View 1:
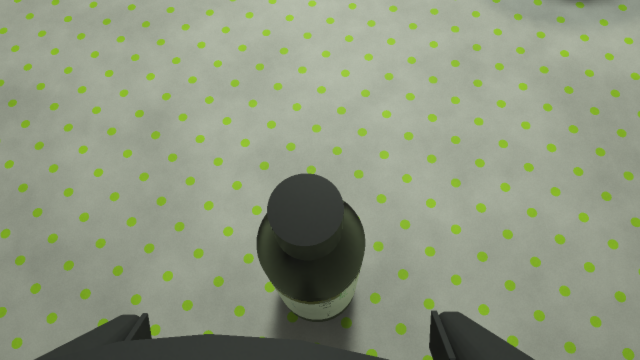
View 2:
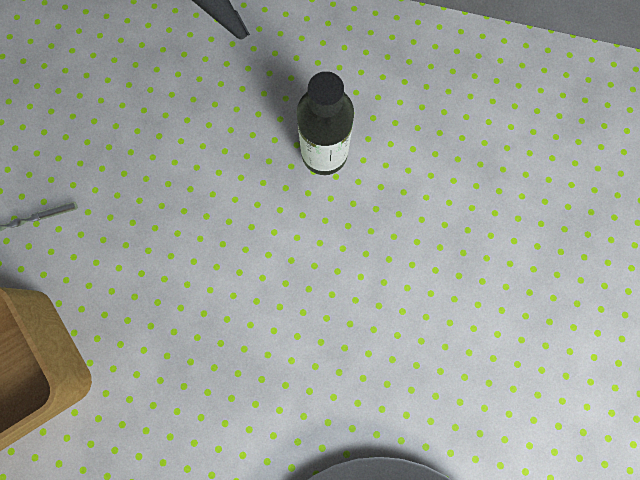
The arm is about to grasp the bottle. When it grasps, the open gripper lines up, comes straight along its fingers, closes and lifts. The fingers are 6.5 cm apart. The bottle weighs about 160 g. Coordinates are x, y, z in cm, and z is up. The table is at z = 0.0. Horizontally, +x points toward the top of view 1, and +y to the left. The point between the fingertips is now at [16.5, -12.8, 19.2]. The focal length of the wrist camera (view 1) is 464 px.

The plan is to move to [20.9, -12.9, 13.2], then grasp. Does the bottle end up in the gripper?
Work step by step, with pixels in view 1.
Open fingertips: [225, 226] and [392, 224]
Their height above the table: 13.2 cm
Way in: clear.
The fingers overlap it by 1.8 cm from their tips.
Width at the pads: 2.7 cm
Once gripped, the pads press on it head-on.
Weight: about 160 g
Center of mass: [314, 261]
The pads can hold that.
Answer: Yes
